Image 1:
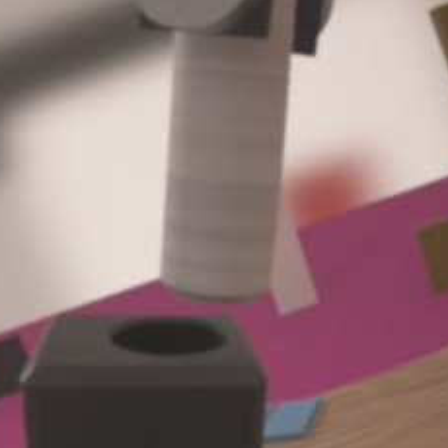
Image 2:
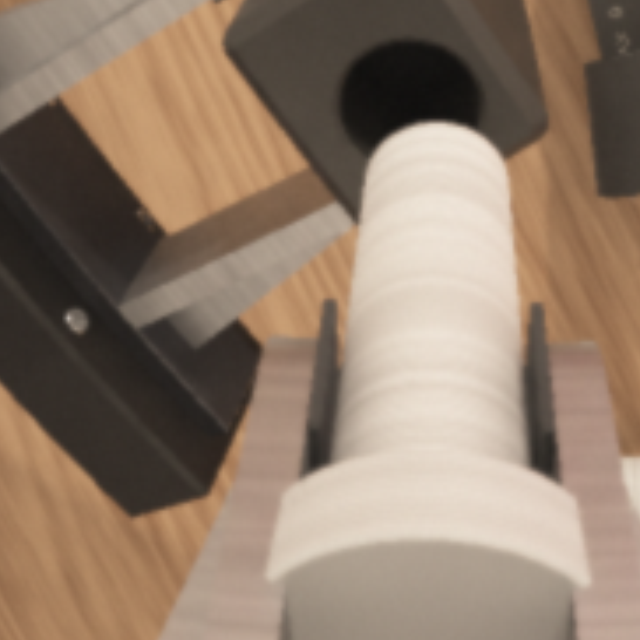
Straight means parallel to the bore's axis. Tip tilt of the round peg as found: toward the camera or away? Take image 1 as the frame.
As found, the tip is tilted 2° away from the camera.
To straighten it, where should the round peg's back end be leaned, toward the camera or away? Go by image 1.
It should be leaned away from the camera.
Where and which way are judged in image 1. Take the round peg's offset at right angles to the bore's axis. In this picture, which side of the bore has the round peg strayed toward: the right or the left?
It has strayed toward the right.
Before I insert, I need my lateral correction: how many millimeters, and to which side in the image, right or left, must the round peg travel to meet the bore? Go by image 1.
7.6 mm, left
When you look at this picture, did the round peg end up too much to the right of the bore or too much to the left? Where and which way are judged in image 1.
right
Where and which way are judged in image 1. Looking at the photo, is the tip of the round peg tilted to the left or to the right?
To the left.
